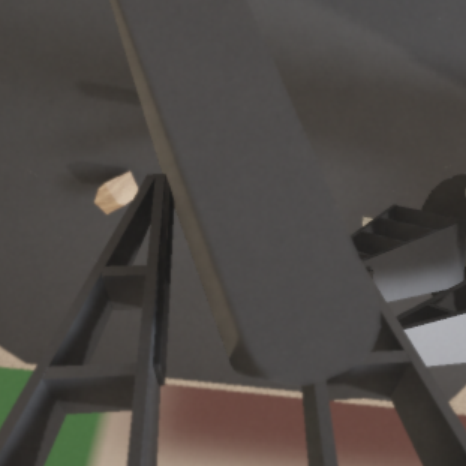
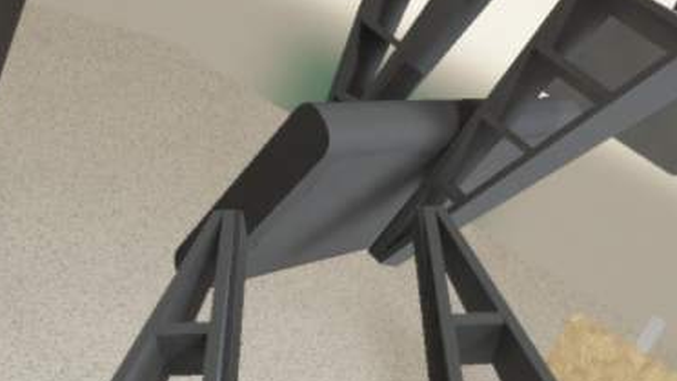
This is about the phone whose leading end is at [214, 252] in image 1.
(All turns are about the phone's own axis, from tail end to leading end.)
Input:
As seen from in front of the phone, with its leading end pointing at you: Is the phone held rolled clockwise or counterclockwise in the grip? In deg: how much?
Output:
19 degrees clockwise

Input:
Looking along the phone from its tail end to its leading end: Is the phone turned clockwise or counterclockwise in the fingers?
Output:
counterclockwise

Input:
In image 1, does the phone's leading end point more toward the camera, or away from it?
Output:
away
